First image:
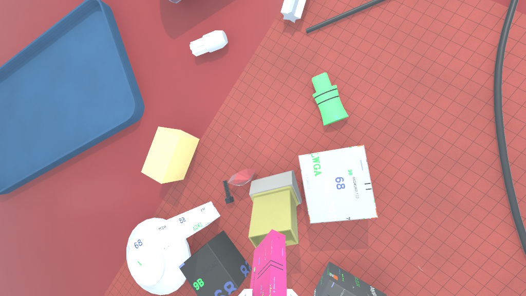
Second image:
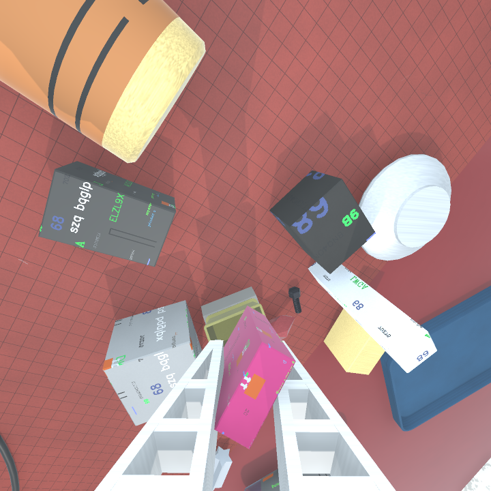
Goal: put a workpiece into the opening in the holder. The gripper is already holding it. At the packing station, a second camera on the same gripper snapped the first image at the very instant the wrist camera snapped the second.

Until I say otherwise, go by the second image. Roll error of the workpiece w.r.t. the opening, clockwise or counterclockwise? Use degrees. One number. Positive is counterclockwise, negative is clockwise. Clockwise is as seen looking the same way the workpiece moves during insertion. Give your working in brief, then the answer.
Across its tip, its midline runs from [235, 327] to [252, 337]
Matched to the opening, that would run from [240, 322] to [247, 342]
So it's rolled about 39° counterclockwise
Final answer: 39
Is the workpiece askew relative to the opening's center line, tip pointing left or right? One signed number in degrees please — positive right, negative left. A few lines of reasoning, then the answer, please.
Tip at [243, 332]
50 mm back along its center line: [251, 372]
If it were straight, that would be at [253, 355]
The difference has a component of 1.8 px left
At about 3.23 px/mm, that's 1.8 / 3.23 = 0.6 mm
Its rear end leans asin(0.6 / 50) = 1° that way, so its tip points right
Final answer: 1
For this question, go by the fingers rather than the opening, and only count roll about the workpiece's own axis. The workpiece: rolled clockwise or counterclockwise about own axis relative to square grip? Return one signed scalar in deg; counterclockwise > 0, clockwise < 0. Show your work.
Across its tip, its midline runs from [235, 327] to [252, 337]
Square in the fingers, that would run from [233, 332] to [254, 332]
So it's rolled about 29° clockwise
Final answer: -29
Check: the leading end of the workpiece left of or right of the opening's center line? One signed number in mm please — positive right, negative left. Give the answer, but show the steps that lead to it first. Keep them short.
Tip at [243, 332], opening at [238, 330]
Gap along the axis ≈ 2.1 mm
Pushed straight in, it lands at [243, 331]
Its miss has a component of 5.3 px right
Scale that way ≈ 1.98 px/mm
Offset = 5.3 / 1.98 = 2.7 mm
Final answer: 2.7
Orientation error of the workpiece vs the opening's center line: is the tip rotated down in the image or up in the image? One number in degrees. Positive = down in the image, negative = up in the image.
-6
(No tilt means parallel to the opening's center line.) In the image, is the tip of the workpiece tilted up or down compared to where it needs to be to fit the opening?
up
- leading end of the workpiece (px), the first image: [269, 242]
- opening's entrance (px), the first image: [273, 240]
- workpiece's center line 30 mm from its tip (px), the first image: [267, 286]
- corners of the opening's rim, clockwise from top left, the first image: [249, 237], [290, 230], [296, 243], [258, 249]
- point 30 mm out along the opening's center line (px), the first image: [271, 286]
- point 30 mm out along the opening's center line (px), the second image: [241, 341]
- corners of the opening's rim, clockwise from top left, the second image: [206, 327], [259, 306], [270, 333], [216, 356]
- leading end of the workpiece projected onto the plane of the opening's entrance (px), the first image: [269, 239]
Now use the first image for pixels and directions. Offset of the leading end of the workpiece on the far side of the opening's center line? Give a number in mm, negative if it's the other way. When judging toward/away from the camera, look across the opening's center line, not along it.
-0.3
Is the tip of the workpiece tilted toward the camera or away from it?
away
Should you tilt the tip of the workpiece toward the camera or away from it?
toward
